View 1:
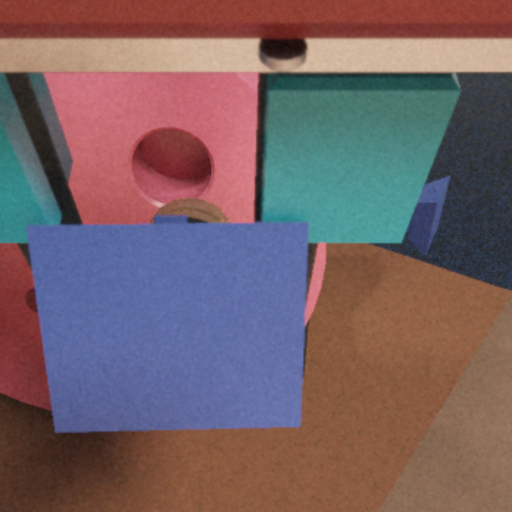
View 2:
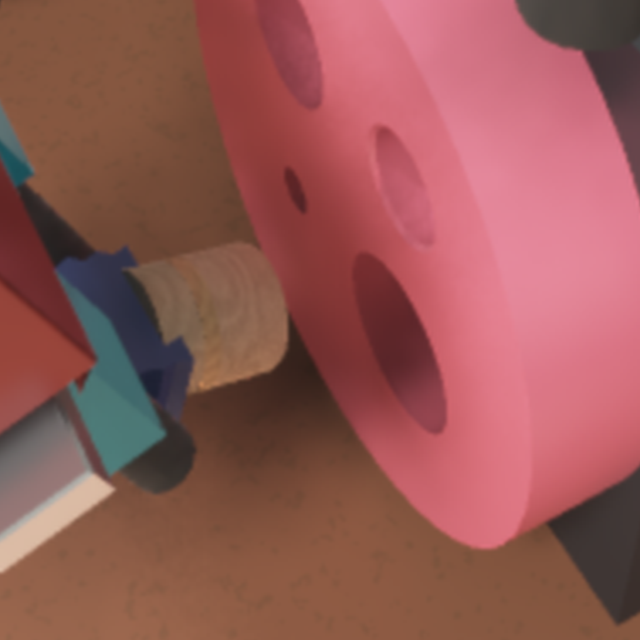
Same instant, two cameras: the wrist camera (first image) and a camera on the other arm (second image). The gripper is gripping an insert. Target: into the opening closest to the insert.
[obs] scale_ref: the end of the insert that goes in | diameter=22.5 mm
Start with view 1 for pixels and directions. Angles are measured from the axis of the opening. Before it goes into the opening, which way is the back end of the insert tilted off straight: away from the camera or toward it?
The back end is tilted 16° toward the camera.

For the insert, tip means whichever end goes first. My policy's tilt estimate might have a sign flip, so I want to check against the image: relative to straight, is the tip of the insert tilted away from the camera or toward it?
The tip is tilted away from the camera.

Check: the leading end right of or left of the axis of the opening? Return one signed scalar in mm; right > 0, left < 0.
9

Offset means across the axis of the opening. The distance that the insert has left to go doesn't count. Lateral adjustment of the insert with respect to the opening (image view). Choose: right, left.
Left

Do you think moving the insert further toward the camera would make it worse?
No

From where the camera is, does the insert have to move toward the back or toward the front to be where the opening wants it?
front
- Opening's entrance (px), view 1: (171, 170)
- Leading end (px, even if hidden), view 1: (190, 242)
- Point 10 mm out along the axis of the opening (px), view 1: (167, 184)
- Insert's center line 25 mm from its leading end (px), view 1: (185, 273)
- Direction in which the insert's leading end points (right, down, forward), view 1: [-0.03, -0.36, 0.93]
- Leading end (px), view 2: (256, 305)
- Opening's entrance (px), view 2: (400, 188)
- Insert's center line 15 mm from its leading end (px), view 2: (177, 326)
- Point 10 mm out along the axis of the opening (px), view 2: (352, 208)
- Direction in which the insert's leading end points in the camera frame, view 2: [0.81, -0.12, 0.57]
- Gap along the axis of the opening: 33 mm
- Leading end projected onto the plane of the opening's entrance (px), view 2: (420, 233)
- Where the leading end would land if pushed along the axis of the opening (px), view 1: (198, 185)
